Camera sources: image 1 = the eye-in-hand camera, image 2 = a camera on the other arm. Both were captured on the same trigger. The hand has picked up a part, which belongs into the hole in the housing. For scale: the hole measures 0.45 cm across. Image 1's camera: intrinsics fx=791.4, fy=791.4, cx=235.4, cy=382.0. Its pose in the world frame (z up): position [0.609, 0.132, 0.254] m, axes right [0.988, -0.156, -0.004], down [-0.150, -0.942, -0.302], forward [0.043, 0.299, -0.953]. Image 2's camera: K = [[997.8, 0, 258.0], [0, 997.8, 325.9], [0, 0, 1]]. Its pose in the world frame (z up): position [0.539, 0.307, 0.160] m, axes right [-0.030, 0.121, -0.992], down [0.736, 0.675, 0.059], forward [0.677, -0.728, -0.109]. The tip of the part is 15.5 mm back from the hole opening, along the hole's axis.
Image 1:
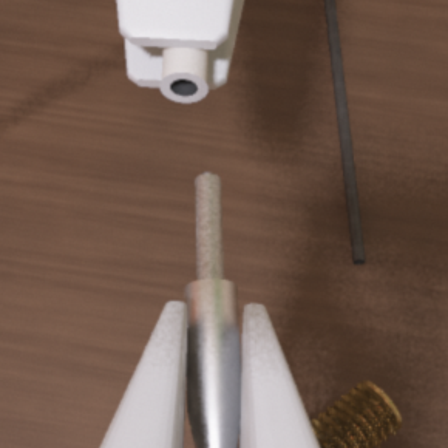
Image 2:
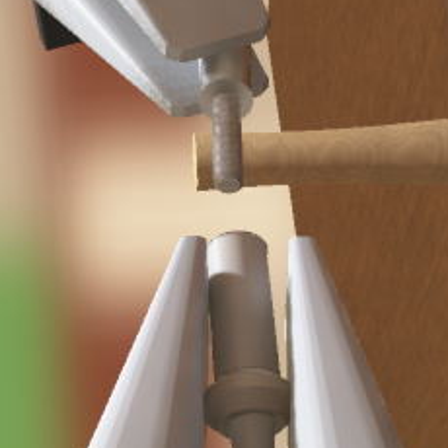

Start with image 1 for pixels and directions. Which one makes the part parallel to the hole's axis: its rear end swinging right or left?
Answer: Left

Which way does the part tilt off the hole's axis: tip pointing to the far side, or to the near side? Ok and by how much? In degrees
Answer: Near side, 2°

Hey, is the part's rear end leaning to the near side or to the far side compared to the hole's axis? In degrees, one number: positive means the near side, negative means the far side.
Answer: -2
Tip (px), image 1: [207, 176]
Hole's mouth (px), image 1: [183, 87]
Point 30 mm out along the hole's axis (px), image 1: [173, 263]
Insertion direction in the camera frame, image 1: [0.03, -0.96, 0.27]
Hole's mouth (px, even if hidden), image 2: [236, 252]
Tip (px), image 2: [229, 185]
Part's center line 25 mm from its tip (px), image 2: [225, 72]
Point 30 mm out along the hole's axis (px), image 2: [221, 86]
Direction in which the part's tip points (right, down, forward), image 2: [0.04, 0.76, -0.65]
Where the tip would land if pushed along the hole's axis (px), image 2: [236, 275]
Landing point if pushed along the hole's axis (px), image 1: [212, 89]
